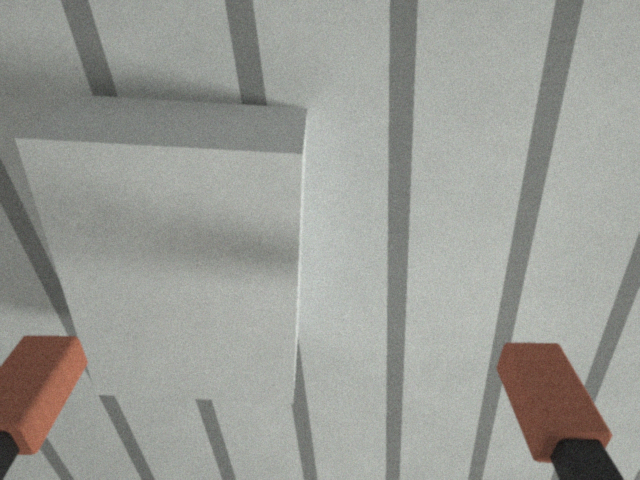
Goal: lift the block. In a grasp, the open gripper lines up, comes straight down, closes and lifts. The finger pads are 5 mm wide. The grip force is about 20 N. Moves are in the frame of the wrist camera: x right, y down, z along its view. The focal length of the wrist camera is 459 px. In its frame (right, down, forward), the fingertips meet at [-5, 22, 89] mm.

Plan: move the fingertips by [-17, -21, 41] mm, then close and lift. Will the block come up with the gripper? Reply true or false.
true

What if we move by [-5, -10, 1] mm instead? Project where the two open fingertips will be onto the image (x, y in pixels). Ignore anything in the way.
[61, 298] and [472, 304]

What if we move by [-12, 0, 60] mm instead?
[142, 305] and [389, 308]
